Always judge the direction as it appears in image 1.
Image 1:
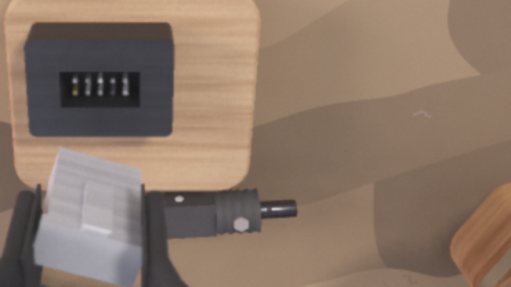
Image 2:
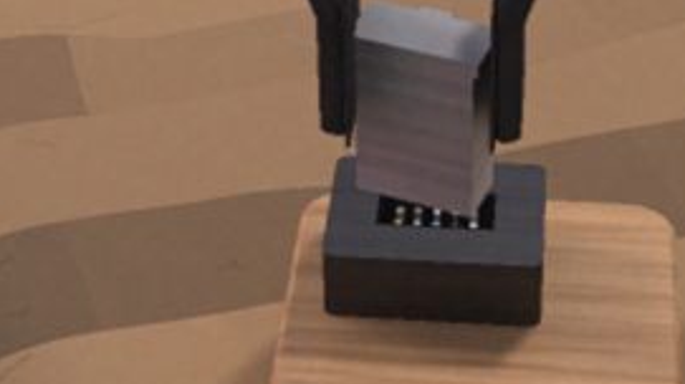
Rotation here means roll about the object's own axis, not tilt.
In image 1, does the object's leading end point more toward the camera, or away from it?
away
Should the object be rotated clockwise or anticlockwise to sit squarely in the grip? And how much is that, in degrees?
anticlockwise, 18°
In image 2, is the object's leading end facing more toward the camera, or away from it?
away
